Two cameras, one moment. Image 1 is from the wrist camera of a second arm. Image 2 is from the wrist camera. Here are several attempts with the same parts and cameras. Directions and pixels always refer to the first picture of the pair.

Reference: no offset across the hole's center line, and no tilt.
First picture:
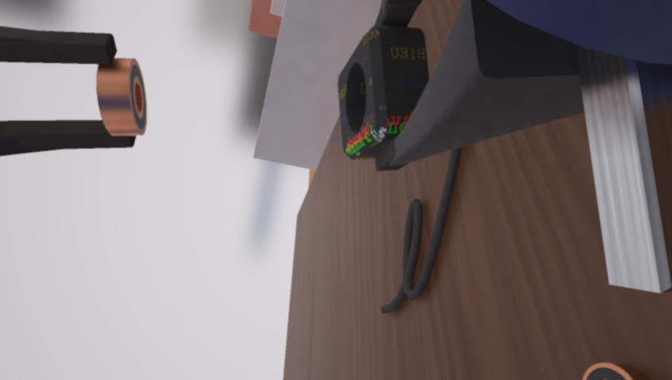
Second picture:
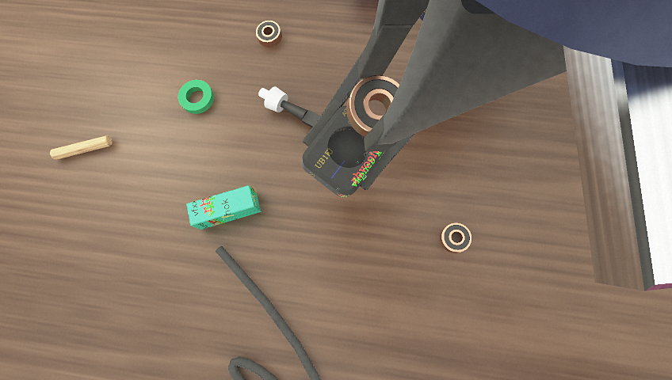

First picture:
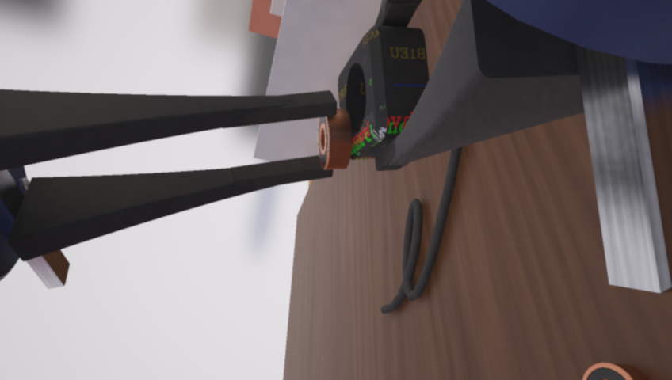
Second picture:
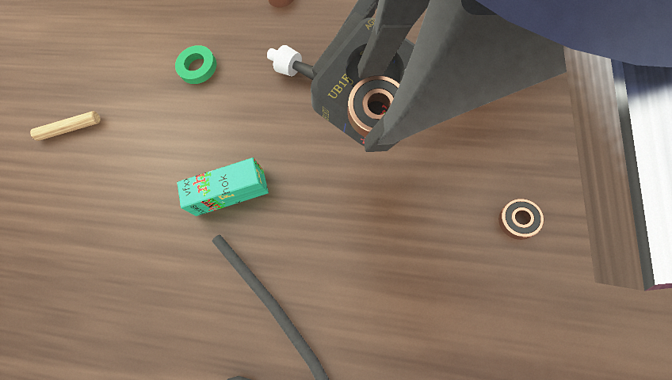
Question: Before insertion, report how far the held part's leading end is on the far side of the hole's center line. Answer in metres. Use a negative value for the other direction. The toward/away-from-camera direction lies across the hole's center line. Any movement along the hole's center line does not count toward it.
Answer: 0.0101

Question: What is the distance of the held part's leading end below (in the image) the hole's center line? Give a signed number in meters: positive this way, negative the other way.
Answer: 0.0132

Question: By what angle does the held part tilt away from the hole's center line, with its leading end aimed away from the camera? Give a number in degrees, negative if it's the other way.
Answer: -1.5

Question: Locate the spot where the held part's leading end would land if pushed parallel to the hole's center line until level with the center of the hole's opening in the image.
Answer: (346,138)

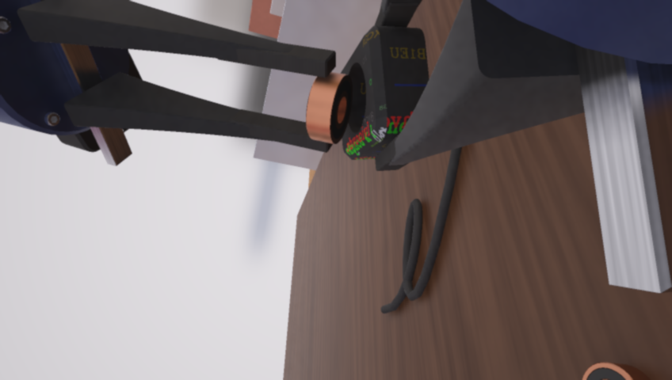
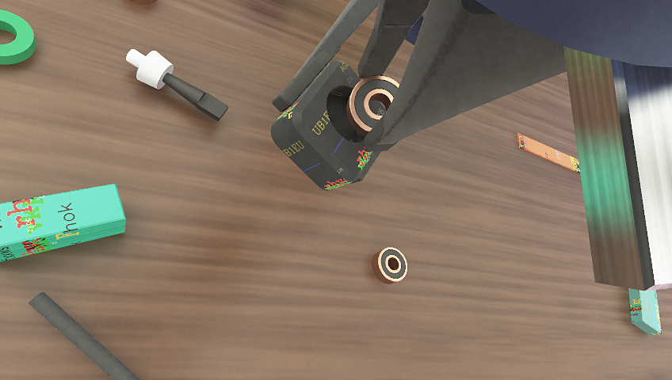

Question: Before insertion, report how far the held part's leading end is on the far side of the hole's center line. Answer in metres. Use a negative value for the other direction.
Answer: -0.0057

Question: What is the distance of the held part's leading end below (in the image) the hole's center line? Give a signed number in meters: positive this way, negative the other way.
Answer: 0.0035

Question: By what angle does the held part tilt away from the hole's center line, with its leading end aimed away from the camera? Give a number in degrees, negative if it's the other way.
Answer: -32.0

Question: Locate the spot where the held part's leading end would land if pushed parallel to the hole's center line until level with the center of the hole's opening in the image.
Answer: (360,110)

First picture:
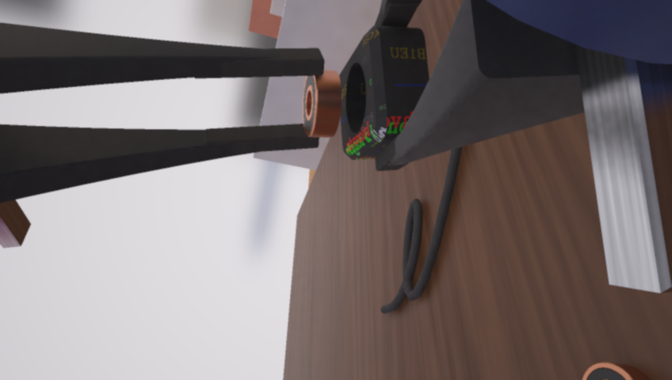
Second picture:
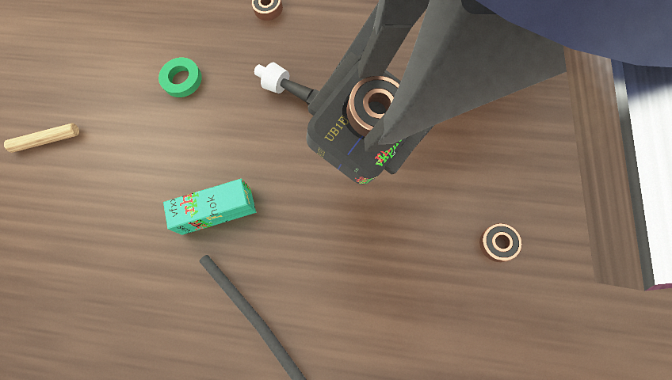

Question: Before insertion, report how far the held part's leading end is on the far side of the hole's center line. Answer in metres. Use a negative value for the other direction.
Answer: 0.0010

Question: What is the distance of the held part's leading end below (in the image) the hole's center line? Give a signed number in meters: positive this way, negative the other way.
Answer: 0.0019

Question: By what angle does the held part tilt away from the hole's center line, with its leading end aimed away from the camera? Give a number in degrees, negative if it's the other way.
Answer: 1.3

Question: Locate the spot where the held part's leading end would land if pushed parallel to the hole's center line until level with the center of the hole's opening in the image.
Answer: (354,104)

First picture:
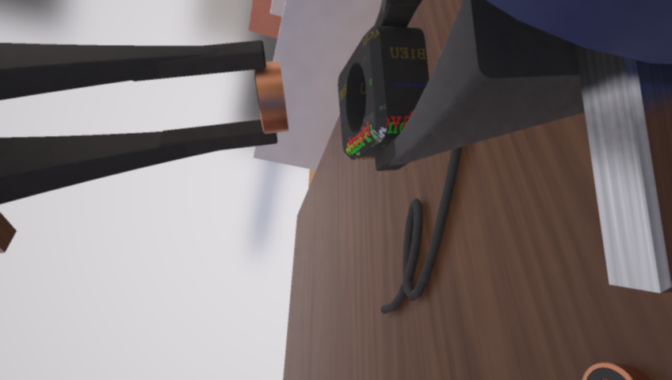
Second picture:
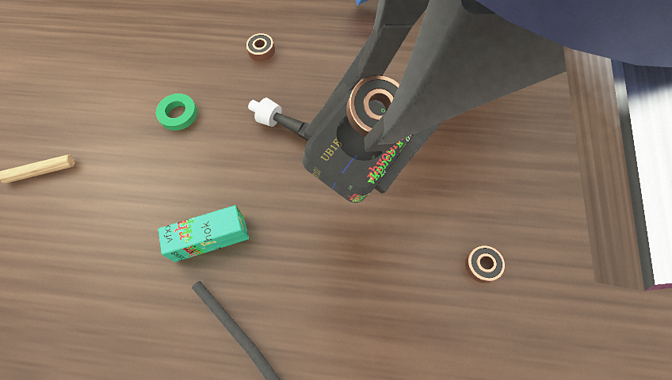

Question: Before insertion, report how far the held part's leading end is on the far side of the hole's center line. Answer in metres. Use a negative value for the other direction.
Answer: 0.0000

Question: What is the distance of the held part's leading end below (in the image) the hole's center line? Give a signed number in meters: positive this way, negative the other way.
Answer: -0.0005

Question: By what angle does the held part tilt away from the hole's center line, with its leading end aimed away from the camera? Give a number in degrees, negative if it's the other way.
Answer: -6.5

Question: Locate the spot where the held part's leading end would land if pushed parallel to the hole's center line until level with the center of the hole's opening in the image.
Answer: (355,97)

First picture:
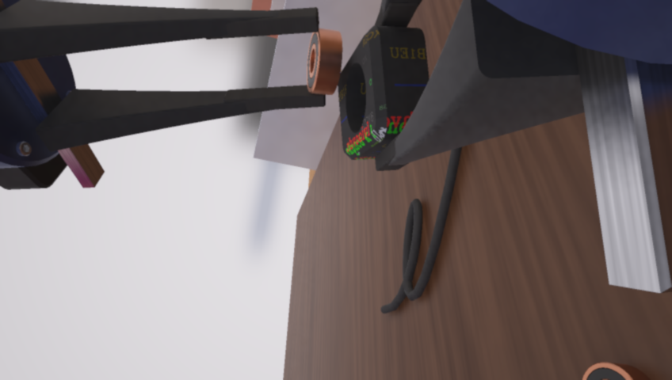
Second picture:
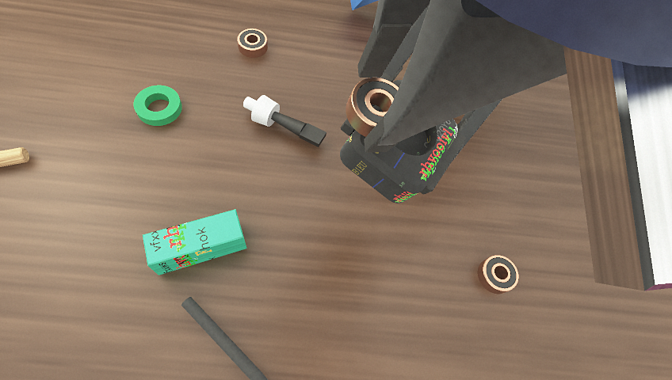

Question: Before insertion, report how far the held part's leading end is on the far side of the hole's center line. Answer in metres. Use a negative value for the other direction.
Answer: 0.0132

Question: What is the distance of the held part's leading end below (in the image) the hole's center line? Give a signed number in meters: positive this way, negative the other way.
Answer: -0.0109

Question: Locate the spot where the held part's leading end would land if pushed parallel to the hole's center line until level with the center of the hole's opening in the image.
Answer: (344,63)
